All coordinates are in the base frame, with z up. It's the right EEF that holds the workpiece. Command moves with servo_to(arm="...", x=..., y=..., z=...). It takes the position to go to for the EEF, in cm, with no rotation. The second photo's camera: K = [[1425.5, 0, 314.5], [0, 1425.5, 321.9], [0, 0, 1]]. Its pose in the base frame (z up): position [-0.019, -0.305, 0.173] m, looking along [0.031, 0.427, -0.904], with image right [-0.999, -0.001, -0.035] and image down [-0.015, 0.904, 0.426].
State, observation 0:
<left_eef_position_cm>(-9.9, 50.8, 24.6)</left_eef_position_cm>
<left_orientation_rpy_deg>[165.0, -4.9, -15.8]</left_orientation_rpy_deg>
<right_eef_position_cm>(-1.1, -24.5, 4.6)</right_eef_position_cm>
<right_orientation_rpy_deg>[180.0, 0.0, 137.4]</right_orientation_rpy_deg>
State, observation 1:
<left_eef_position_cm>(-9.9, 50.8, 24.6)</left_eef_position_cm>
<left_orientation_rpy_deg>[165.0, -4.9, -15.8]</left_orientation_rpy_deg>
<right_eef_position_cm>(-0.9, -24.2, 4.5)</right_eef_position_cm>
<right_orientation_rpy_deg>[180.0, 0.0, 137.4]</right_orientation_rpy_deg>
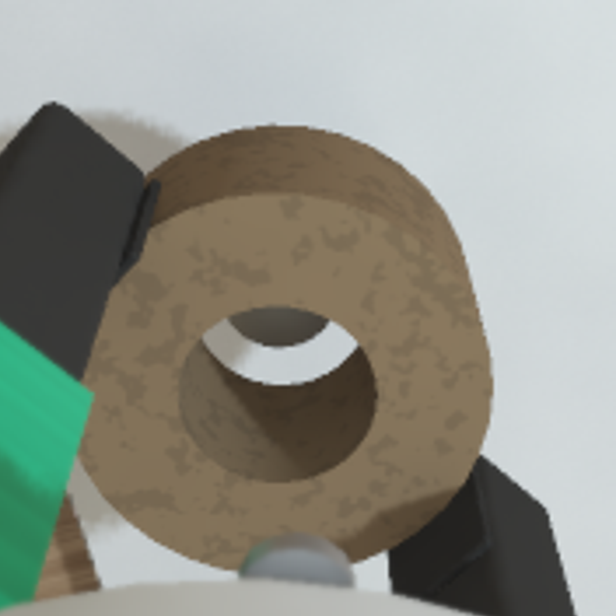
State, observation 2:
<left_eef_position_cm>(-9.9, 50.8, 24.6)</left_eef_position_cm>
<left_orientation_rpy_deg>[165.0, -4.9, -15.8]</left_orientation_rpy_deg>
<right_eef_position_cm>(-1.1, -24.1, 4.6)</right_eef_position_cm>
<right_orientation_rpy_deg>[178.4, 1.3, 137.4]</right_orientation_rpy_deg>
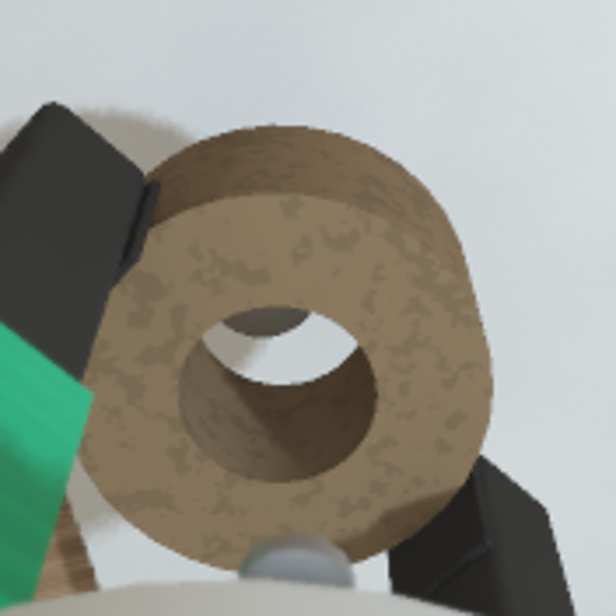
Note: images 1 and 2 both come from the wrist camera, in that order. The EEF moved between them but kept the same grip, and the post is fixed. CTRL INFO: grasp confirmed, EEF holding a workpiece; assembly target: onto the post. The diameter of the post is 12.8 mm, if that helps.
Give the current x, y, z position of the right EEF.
(-1.1, -24.1, 4.6)
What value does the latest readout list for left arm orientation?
[165.0, -4.9, -15.8]
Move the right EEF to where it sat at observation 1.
servo_to(arm="right", x=-0.9, y=-24.2, z=4.5)
